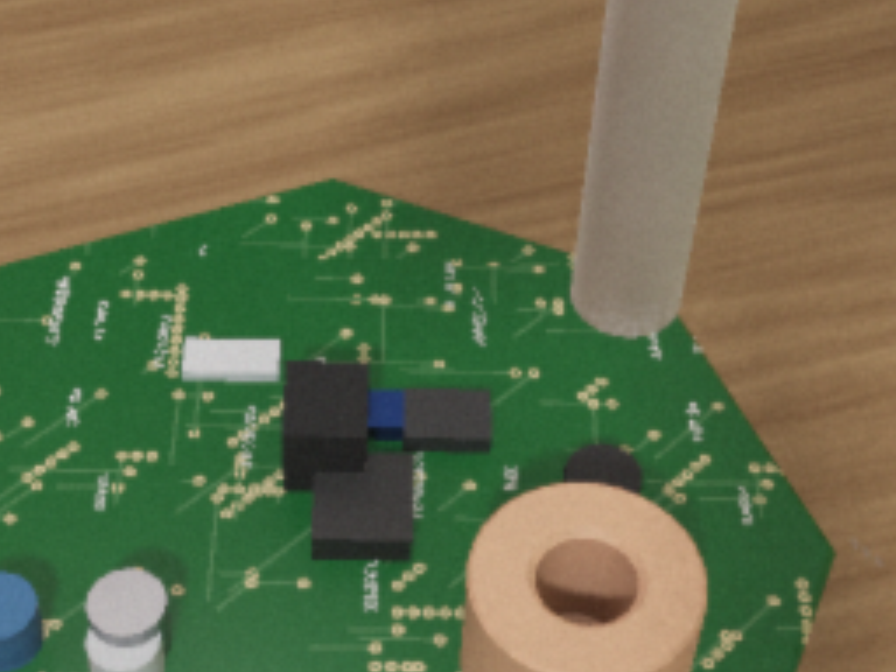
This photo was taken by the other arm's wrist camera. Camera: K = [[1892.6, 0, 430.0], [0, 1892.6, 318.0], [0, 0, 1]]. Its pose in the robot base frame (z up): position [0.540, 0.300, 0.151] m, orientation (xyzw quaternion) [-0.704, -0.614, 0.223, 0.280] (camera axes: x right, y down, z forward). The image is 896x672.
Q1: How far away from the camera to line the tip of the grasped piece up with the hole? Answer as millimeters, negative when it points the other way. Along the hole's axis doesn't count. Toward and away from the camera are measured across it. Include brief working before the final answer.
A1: Lower end at [625, 295], hole at [587, 576]
Gap along the axis ≈ 35.5 mm
Pushed straight in, it lands at [581, 576]
Its miss has a component of 1.6 px closer to the camera
Scale that way ≈ 9.69 px/mm
Offset = 1.6 / 9.69 = 0.2 mm
Final answer: 0.2
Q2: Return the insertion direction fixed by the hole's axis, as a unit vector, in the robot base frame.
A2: [0.00, 0.00, -1.00]
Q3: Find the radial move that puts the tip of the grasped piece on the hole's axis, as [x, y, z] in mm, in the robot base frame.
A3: [0.0, 0.5, 0.0]
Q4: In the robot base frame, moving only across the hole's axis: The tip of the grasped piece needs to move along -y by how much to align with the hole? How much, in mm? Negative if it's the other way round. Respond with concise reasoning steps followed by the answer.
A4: Move right ≈ 0.5 mm, along [0.33, 0.95, 0.00]
Move farther from the camera ≈ 0.2 mm, along [-0.95, 0.33, 0.00]
y: 0.5 × 0.95 + 0.2 × 0.33 = 0.5 mm
Final answer: -0.5
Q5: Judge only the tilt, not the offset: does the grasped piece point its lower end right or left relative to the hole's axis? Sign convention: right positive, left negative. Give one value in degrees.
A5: 0
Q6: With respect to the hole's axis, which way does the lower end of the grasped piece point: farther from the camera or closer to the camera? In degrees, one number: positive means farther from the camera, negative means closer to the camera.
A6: 0
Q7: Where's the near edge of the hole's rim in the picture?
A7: [580, 619]
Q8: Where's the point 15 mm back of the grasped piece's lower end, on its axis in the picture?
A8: [649, 141]
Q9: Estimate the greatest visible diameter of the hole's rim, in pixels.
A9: 105
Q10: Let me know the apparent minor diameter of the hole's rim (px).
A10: 86
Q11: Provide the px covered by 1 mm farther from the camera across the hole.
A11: 9.7
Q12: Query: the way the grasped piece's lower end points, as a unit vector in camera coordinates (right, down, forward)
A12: [-0.03, 0.67, 0.74]
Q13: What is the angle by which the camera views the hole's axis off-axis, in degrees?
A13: 35
